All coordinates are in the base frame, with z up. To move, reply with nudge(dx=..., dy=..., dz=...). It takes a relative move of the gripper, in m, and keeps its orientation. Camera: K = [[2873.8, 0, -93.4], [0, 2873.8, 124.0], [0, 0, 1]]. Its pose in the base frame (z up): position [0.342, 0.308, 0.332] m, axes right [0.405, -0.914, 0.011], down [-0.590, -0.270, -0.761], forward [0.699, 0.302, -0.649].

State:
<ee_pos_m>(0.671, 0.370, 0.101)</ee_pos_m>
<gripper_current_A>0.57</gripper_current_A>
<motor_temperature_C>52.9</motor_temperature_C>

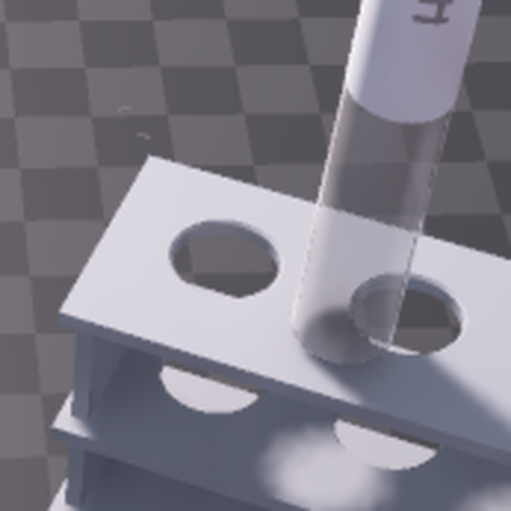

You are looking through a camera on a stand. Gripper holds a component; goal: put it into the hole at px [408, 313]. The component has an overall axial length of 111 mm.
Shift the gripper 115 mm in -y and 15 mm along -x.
nudge(dx=-0.015, dy=-0.115, dz=0.000)
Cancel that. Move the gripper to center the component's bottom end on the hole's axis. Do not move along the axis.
nudge(dx=0.009, dy=-0.009, dz=0.000)
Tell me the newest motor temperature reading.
52.9 C
